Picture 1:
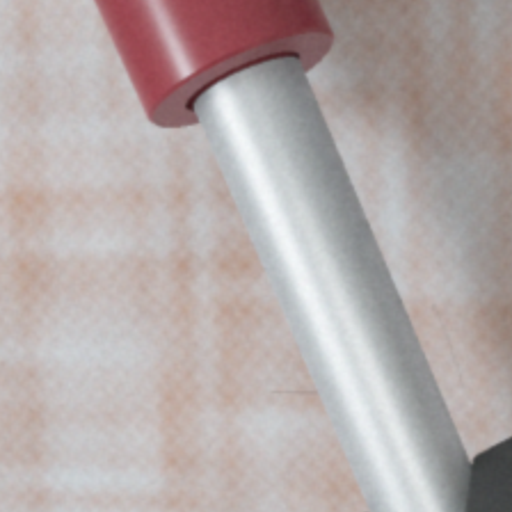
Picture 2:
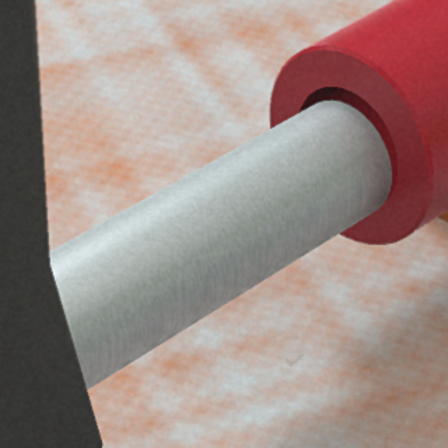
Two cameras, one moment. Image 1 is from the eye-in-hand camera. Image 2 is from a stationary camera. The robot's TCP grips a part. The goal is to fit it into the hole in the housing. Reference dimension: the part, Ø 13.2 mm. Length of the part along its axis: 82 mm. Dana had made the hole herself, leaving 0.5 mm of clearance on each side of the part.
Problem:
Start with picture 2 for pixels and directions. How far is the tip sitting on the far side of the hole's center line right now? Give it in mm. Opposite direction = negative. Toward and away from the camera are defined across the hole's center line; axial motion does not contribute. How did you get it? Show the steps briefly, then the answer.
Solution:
Picture 2: tip at (344, 158), hole at (346, 149)
Picture 1: tip at (247, 85), hole at (243, 82)
Let g be the gap along the axis, d the offset away from picture 2's camera, and s the offset downward in picture 2
s ≈ 0.8 mm
In picture 2 it looks 0.7 mm out along the axis: 0.74 g + 0.68 d = 0.7
In picture 1 it looks 0.5 mm out along the axis: 0.97 g + 0.21 d + 0.11 s = 0.5
Solving: g = 0.3 mm, d = 0.7 mm
=> 0.7
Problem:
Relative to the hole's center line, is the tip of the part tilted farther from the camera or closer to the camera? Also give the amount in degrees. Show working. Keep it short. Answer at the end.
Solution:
Tip at (344, 158)
30 mm back along its center line: (148, 273)
If it were straight, that would be at (151, 275)
The difference has a component of 1.5 px farther from the camera
At about 5.85 px/mm, that's 1.5 / 5.85 = 0.3 mm
Its rear end leans asin(0.3 / 30) = 1° that way, so its tip points closer to the camera
=> closer, 1°
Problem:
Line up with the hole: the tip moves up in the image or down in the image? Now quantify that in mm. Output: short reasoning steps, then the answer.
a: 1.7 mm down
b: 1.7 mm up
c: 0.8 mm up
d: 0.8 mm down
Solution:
Tip at (344, 158), hole at (346, 149)
Gap along the axis ≈ 0.2 mm
Pushed straight in, it lands at (346, 157)
Its miss has a component of 7.0 px down in the image
Scale that way ≈ 9.32 px/mm
Offset = 7.0 / 9.32 = 0.8 mm
=> c
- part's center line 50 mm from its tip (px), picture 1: (422, 491)
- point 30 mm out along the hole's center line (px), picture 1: (353, 330)
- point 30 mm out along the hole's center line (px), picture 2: (152, 265)
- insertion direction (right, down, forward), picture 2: [0.67, -0.48, 0.57]
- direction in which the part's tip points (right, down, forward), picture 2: [0.67, -0.48, 0.56]
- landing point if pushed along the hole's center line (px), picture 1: (246, 83)
